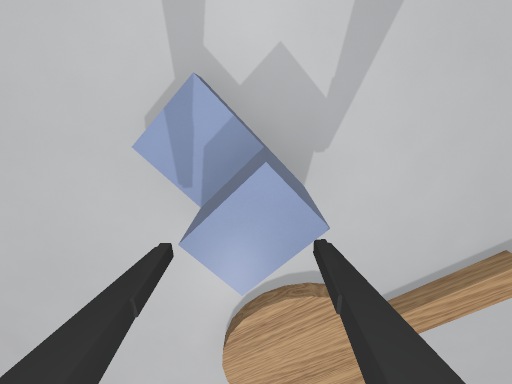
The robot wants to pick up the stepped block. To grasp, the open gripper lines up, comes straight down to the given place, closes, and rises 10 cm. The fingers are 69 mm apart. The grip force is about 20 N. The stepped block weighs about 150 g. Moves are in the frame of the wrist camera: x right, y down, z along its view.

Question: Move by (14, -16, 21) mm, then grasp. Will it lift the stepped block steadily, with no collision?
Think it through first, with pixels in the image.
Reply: Open fingertips: (210, 213) and (327, 210)
Their height above the table: 21 mm
Way in: a finger hits the stepped block at (190, 241).
Answer: No.

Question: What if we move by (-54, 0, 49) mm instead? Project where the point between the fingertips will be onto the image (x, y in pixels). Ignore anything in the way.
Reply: (170, 230)

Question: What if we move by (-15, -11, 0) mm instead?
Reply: (211, 226)

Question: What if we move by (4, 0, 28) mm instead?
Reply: (251, 236)

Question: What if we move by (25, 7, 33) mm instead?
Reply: (284, 246)

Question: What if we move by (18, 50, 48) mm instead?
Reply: (271, 302)

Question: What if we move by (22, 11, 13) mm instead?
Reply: (283, 262)
